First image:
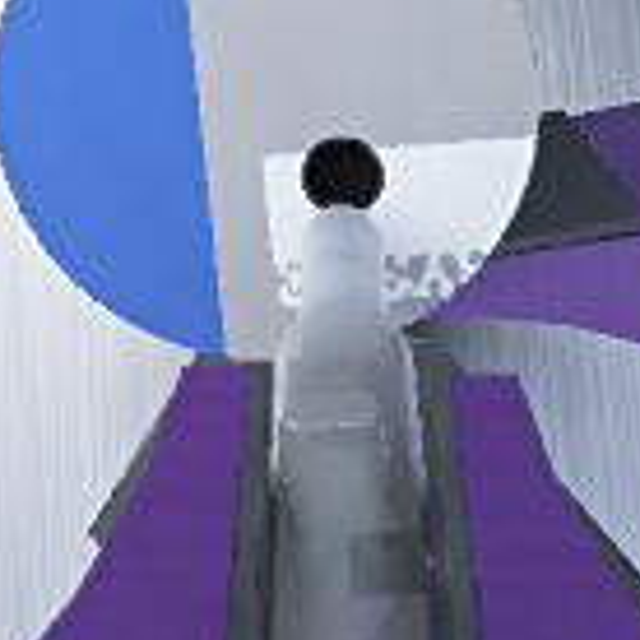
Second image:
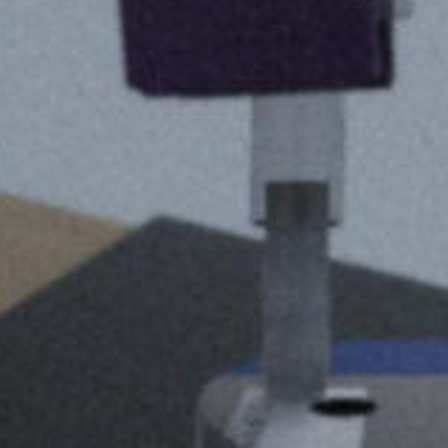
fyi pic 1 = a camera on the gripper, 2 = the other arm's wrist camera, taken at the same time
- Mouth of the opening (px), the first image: (342, 176)
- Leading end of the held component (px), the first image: (341, 243)
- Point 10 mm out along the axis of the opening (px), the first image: (343, 270)
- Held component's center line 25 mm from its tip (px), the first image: (349, 545)
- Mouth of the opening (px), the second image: (343, 407)
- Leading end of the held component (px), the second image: (294, 393)
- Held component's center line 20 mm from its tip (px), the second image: (298, 118)
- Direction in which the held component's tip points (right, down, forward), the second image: [-0.01, 1.00, -0.05]
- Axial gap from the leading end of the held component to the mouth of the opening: 0.09 cm
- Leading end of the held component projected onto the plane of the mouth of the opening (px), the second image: (294, 405)
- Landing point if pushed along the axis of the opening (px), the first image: (341, 235)

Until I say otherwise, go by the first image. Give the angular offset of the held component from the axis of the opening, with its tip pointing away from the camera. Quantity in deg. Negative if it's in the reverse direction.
1

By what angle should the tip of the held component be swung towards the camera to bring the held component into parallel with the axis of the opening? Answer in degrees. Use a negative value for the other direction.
1

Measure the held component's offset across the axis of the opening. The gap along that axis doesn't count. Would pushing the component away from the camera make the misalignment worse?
Yes

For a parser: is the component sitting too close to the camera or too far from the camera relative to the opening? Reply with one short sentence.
It is too far from the camera.

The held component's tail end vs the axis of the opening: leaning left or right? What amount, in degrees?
0 degrees

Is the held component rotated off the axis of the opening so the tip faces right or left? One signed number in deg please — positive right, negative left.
0

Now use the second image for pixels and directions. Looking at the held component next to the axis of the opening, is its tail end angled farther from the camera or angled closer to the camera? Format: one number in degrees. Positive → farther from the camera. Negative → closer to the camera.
-1
